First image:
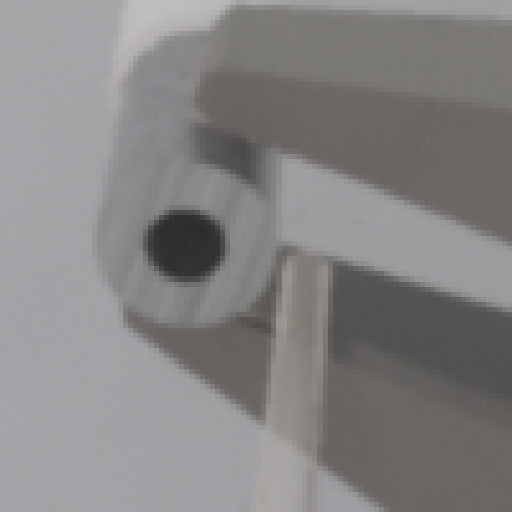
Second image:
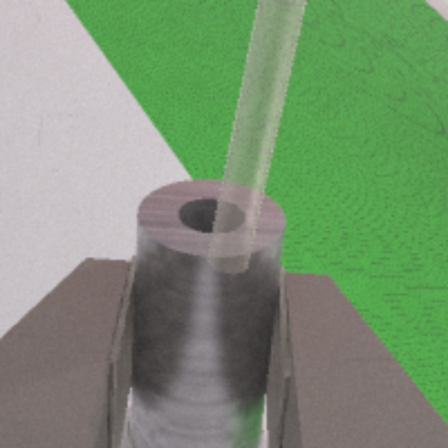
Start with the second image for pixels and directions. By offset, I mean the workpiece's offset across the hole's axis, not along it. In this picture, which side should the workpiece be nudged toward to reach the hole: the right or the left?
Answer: It should be nudged toward the left.
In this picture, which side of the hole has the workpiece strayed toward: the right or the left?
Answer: It has strayed toward the right.
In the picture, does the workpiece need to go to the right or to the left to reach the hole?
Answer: It needs to go to the left.
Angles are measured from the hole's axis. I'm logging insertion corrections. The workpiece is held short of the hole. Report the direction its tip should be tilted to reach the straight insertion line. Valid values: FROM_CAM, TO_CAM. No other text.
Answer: FROM_CAM
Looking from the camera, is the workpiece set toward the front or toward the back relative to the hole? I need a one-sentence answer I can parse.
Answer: It is set toward the front.
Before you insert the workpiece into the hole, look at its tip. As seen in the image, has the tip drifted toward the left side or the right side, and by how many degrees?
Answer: The left side, 6 degrees
